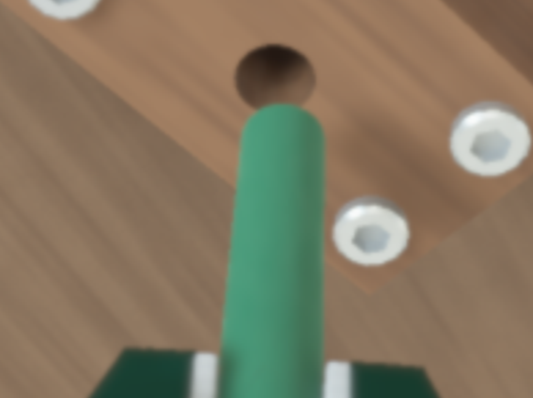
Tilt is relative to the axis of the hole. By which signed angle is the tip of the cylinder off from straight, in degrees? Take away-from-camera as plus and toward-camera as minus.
+2°

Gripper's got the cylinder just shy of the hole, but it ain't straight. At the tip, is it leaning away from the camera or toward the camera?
Away

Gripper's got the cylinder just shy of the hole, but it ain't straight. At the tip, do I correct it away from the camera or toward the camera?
Toward

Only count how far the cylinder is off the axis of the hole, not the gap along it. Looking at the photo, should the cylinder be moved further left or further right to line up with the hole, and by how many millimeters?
Further left, 1.1 mm

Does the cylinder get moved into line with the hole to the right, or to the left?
left

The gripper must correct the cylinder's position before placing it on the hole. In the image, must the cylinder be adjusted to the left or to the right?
To the left
